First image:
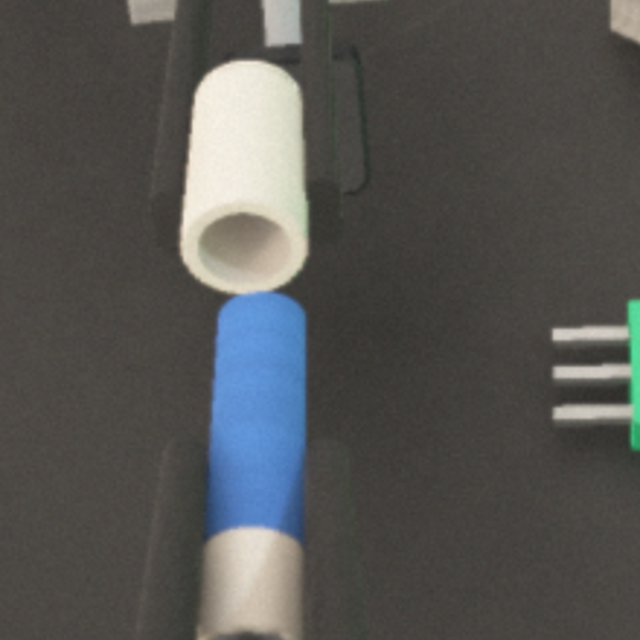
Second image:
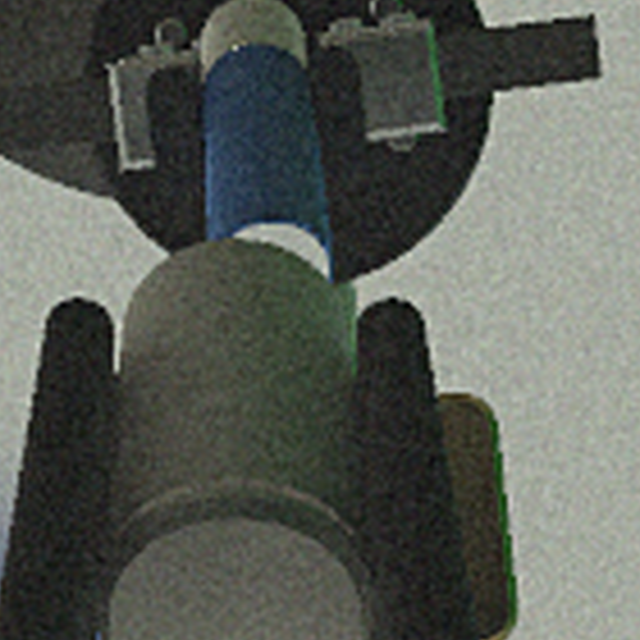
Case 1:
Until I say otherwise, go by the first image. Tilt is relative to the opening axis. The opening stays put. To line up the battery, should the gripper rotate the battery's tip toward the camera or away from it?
Rotate the tip 5° away from the camera.

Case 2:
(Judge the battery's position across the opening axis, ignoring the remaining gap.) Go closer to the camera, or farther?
Farther.

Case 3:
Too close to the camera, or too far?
Too close.

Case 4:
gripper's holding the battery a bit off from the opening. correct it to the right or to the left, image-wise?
to the left

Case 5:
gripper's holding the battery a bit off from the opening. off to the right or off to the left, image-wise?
to the right

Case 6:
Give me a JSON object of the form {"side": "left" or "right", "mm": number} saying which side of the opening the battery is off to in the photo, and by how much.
{"side": "right", "mm": 3}
